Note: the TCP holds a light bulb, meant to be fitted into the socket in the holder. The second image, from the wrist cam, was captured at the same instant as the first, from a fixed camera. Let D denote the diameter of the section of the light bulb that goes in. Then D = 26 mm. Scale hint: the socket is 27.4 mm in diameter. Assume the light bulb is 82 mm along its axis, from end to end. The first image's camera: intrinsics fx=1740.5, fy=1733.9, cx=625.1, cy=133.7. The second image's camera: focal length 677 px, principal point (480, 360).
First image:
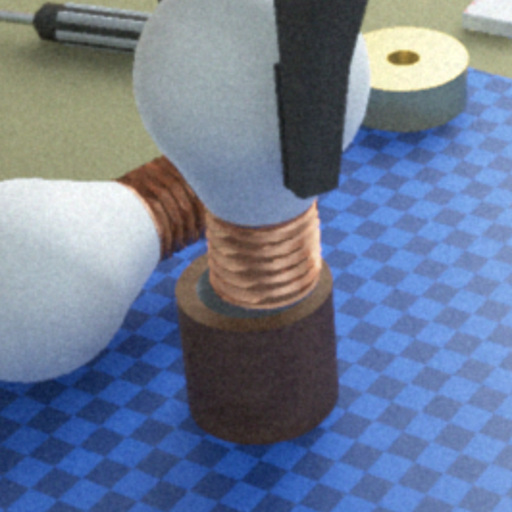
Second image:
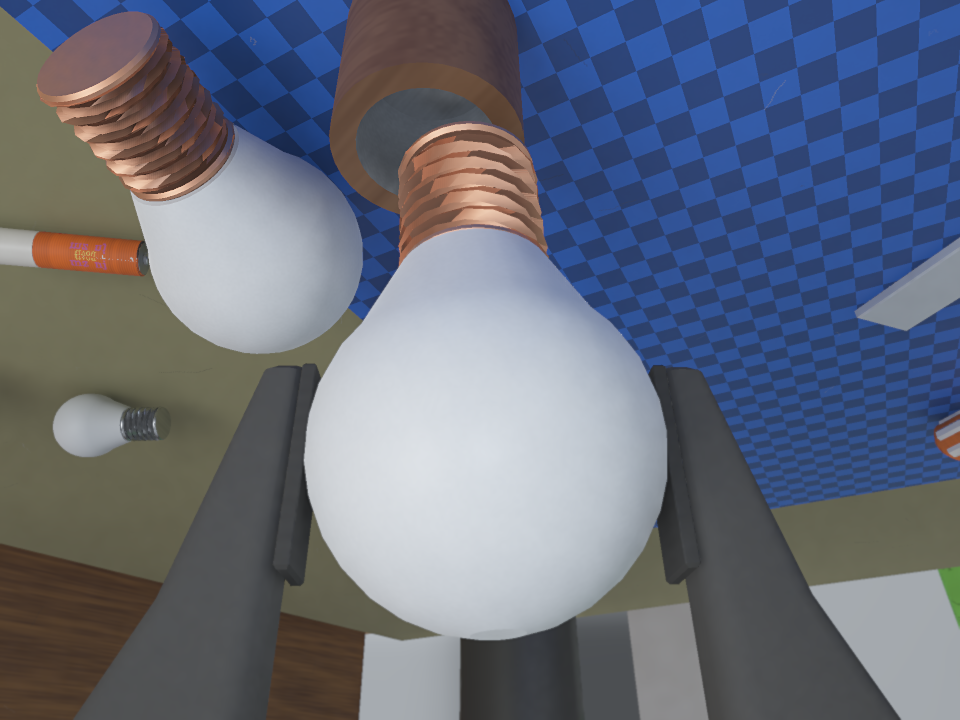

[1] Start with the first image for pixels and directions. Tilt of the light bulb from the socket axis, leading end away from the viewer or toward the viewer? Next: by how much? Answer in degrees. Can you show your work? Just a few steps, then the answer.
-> If it were straight, the light bulb would be seen about 54° from end-on
It's seen about 51° from end-on
Its tail end leans 54 - 51 = 3° toward the viewer, so its leading end points away from the viewer
So: Away, 3°
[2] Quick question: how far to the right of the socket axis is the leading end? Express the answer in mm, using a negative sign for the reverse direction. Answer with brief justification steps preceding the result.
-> Leading end at (266, 279), socket at (254, 283)
Gap along the axis ≈ 6.1 mm
Pushed straight in, it lands at (267, 300)
Its miss has a component of 11.7 px to the right
Scale that way ≈ 4.27 px/mm
Offset = 11.7 / 4.27 = 2.7 mm
So: 2.7
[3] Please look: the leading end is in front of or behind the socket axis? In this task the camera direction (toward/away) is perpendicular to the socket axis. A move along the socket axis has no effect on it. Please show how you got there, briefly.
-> The first image: leading end at (266, 279), socket at (254, 283)
The second image: leading end at (467, 173), socket at (427, 150)
Let g be the gap along the axis, d the offset away from the first image's camera, and s the offset to the right in the first image
s ≈ 2.7 mm
In the first image it looks 0.7 mm out along the axis: 0.81 g + 0.59 d = 0.7
In the second image it looks 7.6 mm across the axis (right is positive): -0.95 d + 0.32 s = 7.6
Solving: g = 6.0 mm, d = -7.1 mm
So: In front
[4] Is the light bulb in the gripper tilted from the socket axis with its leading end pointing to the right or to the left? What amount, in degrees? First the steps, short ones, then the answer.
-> Leading end at (266, 279)
50 mm back along its center line: (254, 102)
If it were straight, that would be at (251, 97)
The difference has a component of 3.0 px to the right
At about 4.63 px/mm, that's 3.0 / 4.63 = 0.6 mm
Its tail end leans asin(0.6 / 50) = 1° that way, so its leading end points to the left
So: Left, 1°
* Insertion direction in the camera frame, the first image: [-0.04, 0.85, 0.52]
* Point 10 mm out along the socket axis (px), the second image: (426, 186)
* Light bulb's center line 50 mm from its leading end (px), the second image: (483, 408)
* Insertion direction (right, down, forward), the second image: [-0.01, -0.85, 0.53]
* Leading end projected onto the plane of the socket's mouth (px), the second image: (467, 151)
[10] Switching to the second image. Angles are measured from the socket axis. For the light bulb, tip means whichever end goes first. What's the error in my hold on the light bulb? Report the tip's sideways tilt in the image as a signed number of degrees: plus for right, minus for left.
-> -3°
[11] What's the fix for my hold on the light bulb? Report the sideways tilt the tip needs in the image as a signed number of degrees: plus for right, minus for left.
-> 3°
